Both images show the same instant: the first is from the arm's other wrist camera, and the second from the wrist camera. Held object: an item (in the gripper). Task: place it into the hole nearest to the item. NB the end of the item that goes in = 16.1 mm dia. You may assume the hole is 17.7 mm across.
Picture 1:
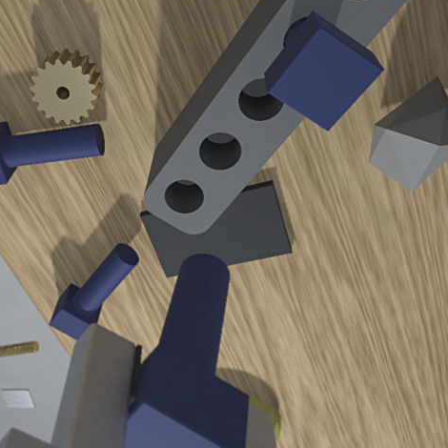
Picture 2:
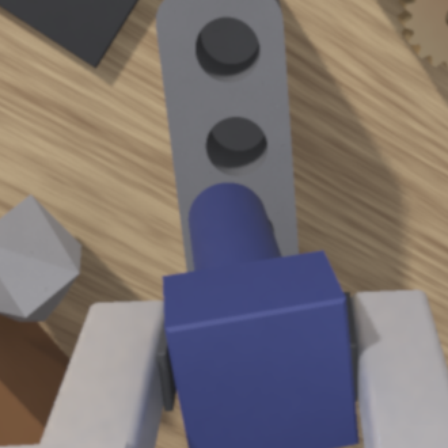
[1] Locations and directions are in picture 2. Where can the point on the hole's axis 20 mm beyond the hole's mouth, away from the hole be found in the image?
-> (235, 168)

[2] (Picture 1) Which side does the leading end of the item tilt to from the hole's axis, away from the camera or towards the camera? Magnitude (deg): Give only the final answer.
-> 4° away

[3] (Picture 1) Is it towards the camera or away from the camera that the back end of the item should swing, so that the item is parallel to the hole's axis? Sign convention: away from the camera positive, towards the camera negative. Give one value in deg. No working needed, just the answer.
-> 4

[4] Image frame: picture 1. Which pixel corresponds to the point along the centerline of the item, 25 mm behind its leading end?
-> (193, 326)

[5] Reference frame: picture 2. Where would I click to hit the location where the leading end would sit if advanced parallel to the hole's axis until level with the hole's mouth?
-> (235, 125)

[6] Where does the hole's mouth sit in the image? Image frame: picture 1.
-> (220, 151)

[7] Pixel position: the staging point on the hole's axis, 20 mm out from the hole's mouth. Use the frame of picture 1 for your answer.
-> (219, 175)

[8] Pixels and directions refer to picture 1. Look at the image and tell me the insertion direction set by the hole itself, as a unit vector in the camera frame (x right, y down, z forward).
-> [0.15, -0.56, 0.82]

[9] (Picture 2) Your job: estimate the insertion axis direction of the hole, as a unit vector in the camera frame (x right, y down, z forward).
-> [-0.10, -0.42, 0.90]

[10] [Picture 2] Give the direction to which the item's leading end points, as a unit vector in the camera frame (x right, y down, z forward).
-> [-0.21, -0.41, 0.89]

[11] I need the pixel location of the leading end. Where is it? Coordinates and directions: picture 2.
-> (227, 219)

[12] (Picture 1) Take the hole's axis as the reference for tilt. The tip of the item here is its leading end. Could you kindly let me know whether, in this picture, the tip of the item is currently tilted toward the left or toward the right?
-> The tip is tilted toward the right.

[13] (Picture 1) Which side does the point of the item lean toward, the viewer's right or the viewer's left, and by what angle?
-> The viewer's right, 5°

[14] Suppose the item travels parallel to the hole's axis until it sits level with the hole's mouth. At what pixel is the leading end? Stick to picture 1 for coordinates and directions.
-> (210, 162)

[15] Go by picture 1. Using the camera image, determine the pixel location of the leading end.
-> (204, 274)

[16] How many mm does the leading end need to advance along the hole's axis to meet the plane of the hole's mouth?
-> 75 mm

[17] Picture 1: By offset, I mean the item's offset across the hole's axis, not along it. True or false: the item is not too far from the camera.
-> False

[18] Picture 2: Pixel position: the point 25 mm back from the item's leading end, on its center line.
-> (238, 267)

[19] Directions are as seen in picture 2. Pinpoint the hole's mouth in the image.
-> (236, 146)

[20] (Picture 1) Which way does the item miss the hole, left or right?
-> left

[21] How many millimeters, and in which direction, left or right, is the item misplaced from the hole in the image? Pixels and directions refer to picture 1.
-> 4 mm, left
